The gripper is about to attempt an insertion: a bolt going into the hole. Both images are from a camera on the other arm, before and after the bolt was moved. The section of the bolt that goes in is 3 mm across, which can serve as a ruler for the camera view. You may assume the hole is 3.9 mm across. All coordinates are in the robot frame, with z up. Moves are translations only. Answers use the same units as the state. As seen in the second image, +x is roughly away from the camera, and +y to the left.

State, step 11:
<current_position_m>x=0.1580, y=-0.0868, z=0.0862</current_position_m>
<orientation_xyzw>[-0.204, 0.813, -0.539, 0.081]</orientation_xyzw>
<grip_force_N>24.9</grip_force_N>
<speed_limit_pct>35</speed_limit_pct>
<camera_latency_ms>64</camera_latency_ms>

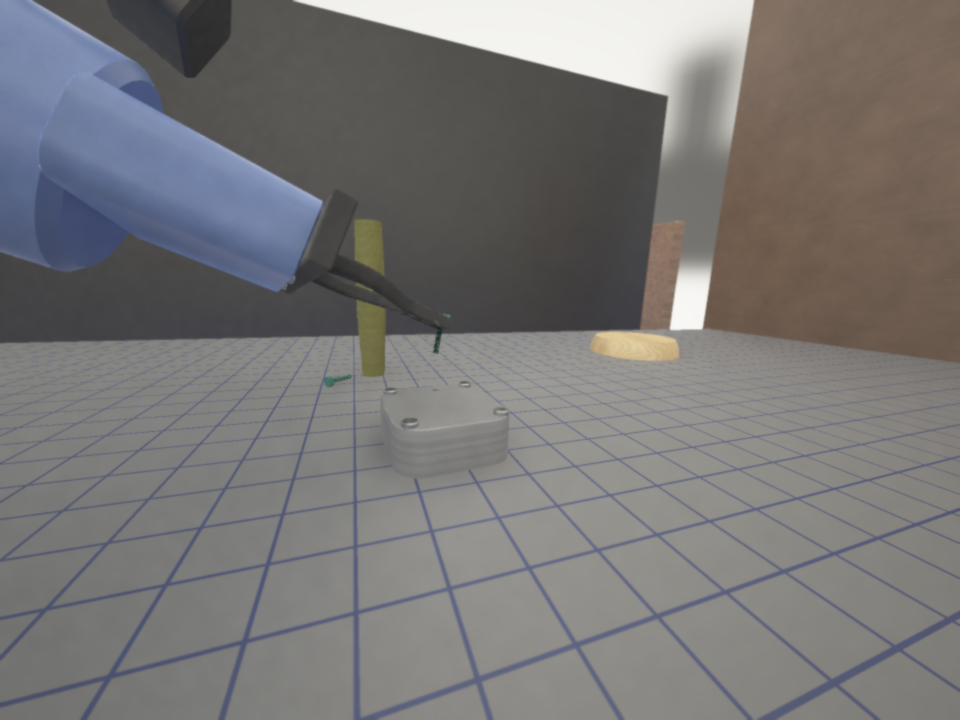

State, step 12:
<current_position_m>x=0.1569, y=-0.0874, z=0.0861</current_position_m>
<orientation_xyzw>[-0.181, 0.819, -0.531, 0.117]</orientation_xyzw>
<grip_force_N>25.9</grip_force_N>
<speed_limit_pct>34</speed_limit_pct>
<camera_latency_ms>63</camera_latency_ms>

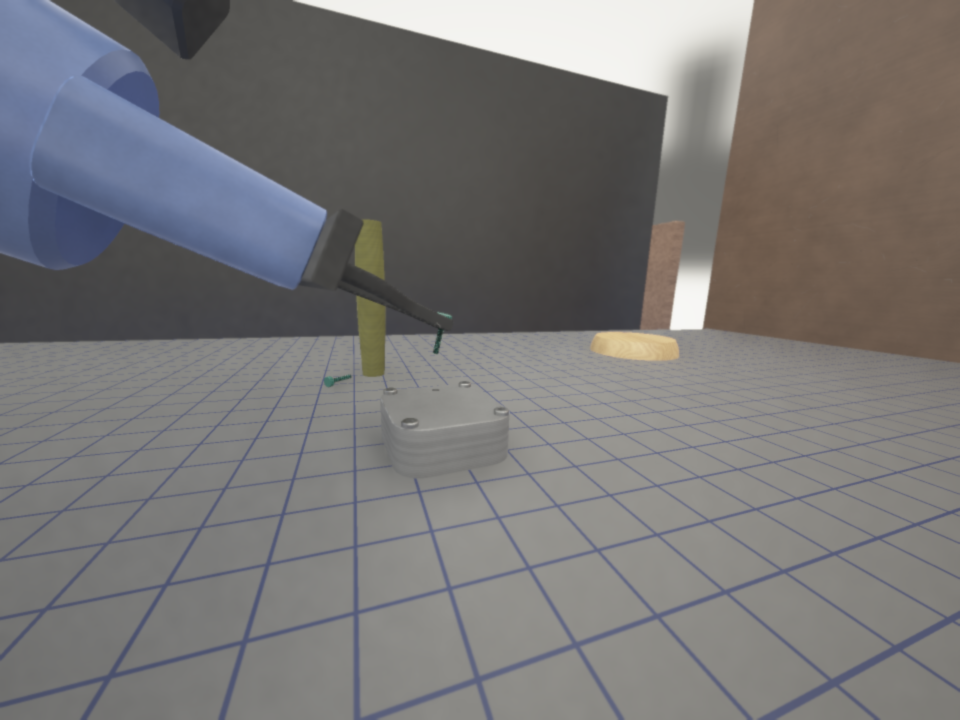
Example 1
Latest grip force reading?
25.9 N

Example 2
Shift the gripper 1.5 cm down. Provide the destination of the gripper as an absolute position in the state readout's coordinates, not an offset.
x=0.1569, y=-0.0874, z=0.0711
